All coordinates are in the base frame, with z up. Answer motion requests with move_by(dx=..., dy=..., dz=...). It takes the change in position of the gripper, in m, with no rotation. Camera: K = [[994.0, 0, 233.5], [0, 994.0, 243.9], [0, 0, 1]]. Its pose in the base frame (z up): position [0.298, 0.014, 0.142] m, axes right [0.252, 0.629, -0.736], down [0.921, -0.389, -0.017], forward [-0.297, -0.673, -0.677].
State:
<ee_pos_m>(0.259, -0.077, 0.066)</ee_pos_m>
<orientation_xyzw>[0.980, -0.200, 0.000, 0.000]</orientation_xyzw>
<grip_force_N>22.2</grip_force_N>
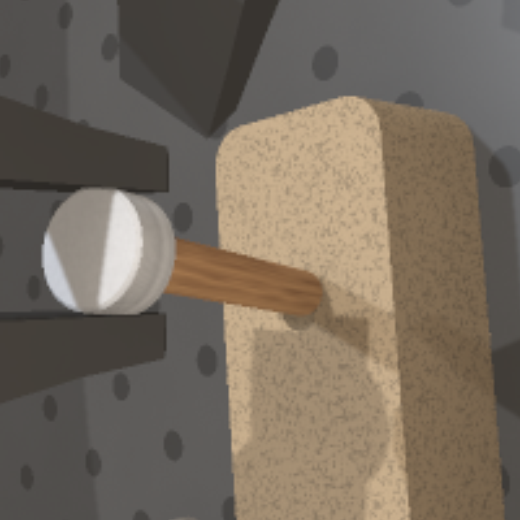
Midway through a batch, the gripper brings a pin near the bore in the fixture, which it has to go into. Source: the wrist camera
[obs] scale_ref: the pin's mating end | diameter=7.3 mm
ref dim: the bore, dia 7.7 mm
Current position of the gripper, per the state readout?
(0.259, -0.077, 0.066)
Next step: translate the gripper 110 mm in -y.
move_by(dx=0.000, dy=-0.110, dz=0.000)
